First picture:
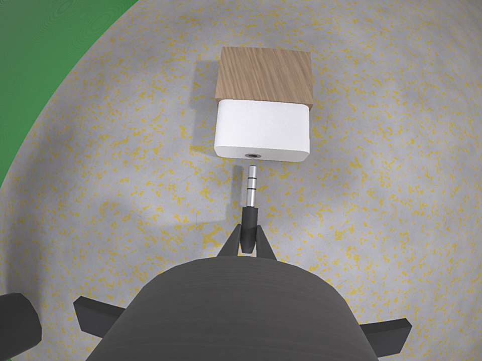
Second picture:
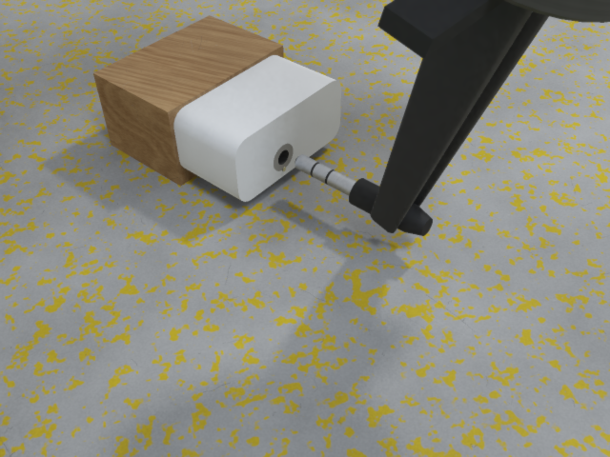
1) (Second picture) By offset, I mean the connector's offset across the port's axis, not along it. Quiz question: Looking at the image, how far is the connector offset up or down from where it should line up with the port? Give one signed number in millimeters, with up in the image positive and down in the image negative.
+1.6 mm

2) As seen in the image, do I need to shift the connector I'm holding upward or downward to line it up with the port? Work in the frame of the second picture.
downward

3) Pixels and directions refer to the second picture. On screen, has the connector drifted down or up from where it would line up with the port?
Up
